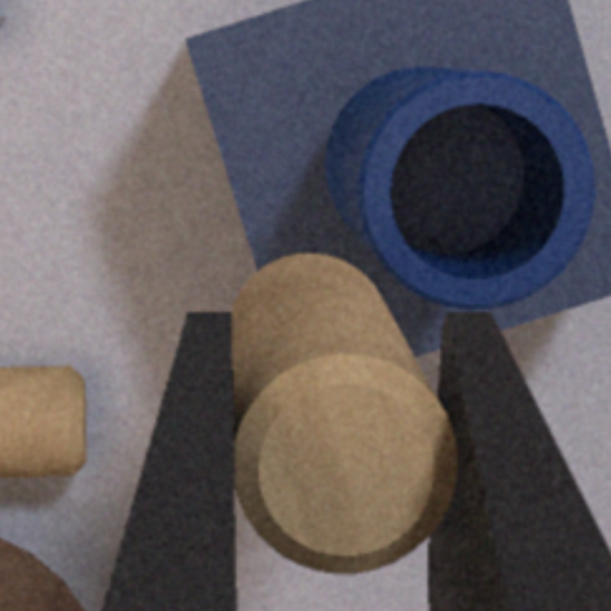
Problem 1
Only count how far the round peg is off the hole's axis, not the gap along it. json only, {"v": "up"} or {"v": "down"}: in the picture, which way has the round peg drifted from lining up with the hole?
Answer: {"v": "down"}
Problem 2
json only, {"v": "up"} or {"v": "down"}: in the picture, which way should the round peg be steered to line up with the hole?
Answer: {"v": "up"}
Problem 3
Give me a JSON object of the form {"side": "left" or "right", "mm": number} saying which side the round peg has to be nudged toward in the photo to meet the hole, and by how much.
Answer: {"side": "right", "mm": 10.7}
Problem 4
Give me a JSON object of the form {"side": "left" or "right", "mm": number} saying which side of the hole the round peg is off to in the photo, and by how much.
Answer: {"side": "left", "mm": 10.7}
